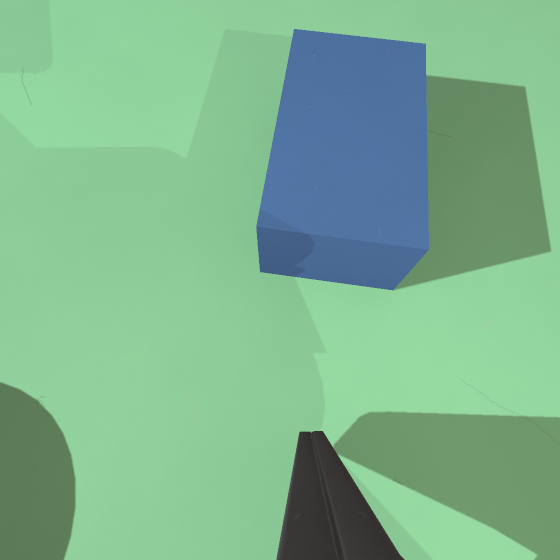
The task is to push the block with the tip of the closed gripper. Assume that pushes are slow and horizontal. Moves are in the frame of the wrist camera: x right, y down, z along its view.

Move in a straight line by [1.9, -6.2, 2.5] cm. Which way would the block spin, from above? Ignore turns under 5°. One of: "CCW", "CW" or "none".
CCW

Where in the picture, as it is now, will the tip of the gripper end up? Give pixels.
[360, 226]

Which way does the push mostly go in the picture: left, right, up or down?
up

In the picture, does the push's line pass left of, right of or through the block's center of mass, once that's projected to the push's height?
Right of it
